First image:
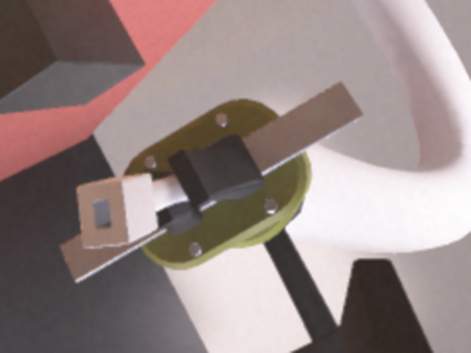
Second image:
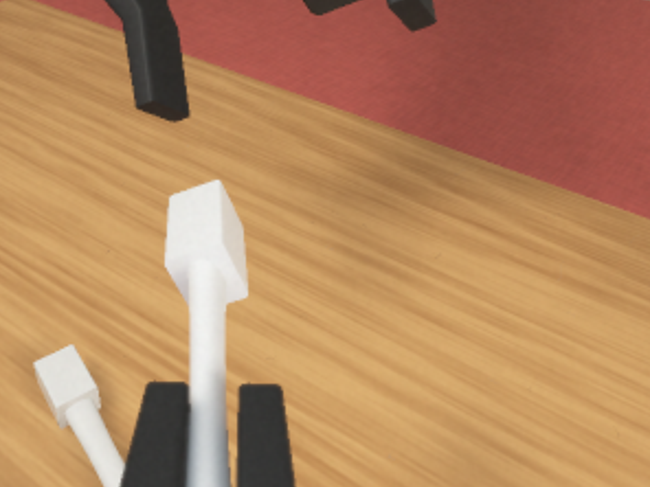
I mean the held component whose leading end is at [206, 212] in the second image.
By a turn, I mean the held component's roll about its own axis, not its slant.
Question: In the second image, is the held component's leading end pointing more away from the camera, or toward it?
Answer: Away
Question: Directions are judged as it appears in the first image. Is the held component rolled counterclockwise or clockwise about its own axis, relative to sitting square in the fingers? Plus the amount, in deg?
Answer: Clockwise, 21.5°
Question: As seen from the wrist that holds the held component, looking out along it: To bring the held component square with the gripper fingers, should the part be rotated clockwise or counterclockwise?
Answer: Clockwise
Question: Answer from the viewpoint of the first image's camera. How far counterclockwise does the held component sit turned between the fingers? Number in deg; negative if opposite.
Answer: -21.5
